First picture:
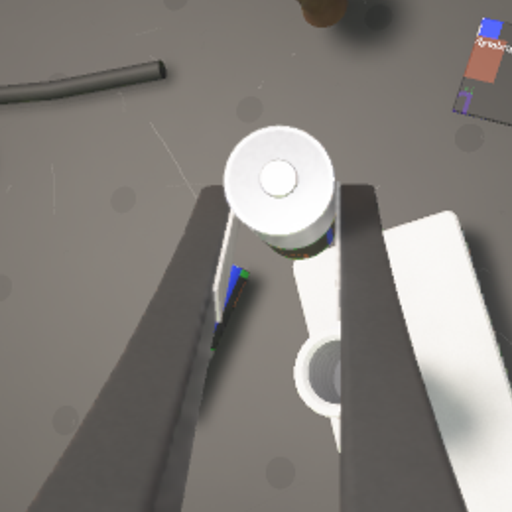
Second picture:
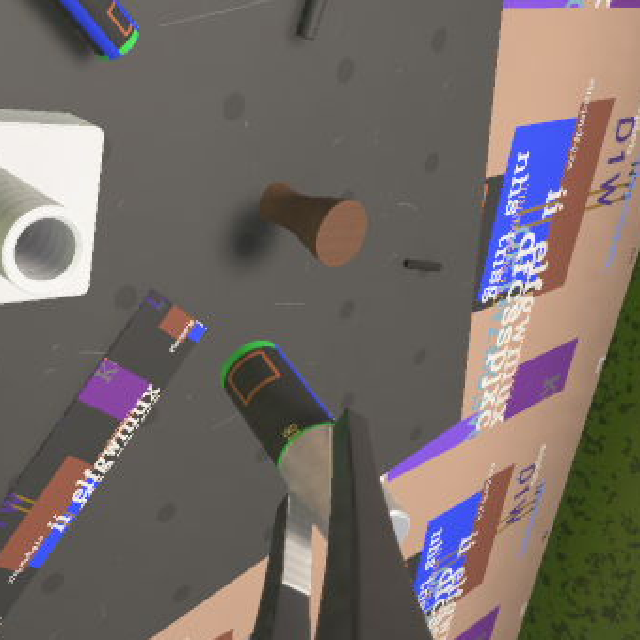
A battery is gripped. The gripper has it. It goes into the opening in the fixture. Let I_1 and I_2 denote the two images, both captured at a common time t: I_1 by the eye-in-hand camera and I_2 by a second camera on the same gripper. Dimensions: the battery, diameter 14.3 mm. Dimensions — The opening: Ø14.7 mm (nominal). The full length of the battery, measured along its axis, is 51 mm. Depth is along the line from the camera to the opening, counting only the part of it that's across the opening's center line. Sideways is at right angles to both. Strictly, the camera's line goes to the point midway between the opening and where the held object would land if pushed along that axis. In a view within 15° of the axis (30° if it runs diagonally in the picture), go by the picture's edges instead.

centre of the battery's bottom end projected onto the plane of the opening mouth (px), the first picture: x=354, y=266
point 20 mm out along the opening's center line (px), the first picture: x=314, y=364
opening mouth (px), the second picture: x=48, y=252

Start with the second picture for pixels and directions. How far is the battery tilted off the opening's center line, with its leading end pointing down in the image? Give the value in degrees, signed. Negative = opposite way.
-15

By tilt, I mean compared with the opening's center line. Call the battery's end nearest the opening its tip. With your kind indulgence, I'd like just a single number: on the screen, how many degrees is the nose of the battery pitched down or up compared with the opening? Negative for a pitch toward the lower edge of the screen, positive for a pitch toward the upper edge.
+15°
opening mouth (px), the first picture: x=337, y=371
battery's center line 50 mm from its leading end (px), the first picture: x=279, y=179

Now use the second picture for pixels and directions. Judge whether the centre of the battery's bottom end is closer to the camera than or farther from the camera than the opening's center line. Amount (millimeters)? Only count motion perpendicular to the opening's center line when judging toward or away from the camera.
farther, 24.1 mm

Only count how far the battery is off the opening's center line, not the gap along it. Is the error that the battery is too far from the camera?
Yes
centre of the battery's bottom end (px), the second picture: x=250, y=367
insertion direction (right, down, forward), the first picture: [0.23, 0.22, 0.95]
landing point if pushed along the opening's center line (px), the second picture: x=130, y=286
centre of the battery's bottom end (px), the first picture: x=299, y=221
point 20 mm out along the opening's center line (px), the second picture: x=95, y=285

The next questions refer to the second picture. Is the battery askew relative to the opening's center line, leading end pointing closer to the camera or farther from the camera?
farther
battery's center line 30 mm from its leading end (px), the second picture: x=320, y=464

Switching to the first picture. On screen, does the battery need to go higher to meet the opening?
No

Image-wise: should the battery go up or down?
Down
